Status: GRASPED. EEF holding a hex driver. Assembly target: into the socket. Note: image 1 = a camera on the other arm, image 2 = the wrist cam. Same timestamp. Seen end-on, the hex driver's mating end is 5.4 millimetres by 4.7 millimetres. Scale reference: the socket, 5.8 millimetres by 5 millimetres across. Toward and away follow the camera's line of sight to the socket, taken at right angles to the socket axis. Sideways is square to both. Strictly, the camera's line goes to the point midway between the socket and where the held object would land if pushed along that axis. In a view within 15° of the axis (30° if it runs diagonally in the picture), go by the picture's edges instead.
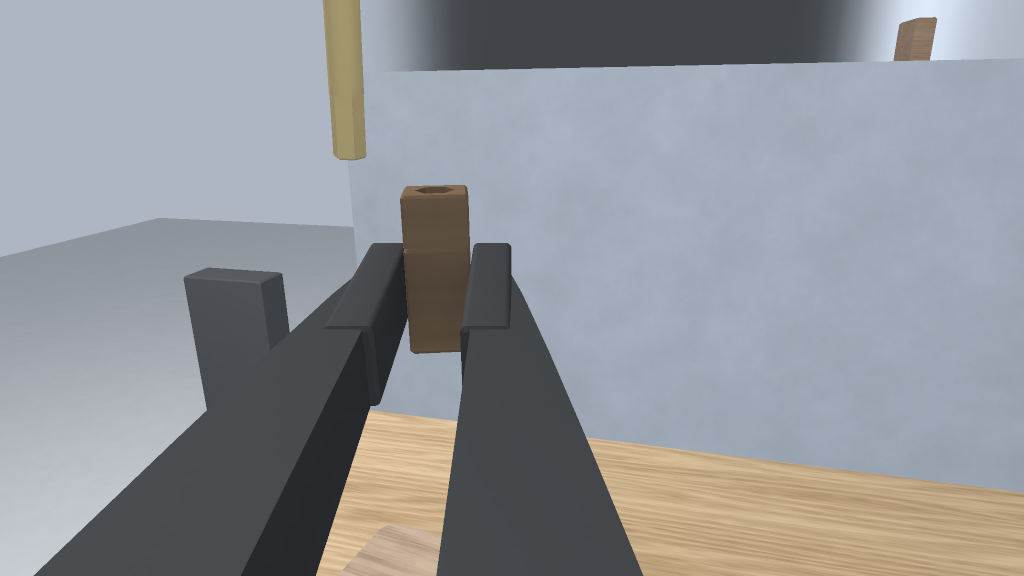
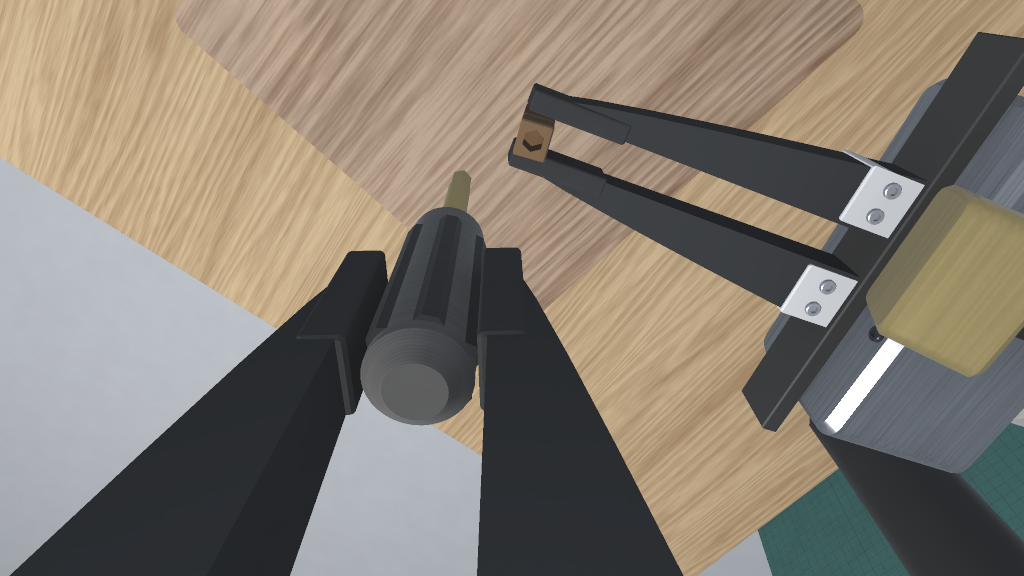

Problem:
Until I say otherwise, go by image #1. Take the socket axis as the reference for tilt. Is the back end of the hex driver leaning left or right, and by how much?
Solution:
Right, 2°
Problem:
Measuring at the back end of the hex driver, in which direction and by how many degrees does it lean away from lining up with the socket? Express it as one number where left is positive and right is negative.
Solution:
-2°
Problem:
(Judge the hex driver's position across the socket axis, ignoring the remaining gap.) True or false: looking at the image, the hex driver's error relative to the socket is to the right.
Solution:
False
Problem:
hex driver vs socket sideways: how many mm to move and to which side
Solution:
12.4 mm, right
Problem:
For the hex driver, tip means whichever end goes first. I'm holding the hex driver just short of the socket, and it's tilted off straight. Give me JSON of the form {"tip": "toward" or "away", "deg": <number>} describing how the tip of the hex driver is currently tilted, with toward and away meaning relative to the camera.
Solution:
{"tip": "away", "deg": 5}
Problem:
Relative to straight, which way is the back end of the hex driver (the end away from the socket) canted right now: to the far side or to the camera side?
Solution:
Camera side
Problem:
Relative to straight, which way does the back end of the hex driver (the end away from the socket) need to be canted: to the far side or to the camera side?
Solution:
Far side
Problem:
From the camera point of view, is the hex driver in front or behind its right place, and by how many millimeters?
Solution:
Behind, 16.6 mm
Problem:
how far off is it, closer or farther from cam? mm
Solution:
farther, 16.6 mm
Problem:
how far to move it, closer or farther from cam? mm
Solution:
closer, 16.6 mm
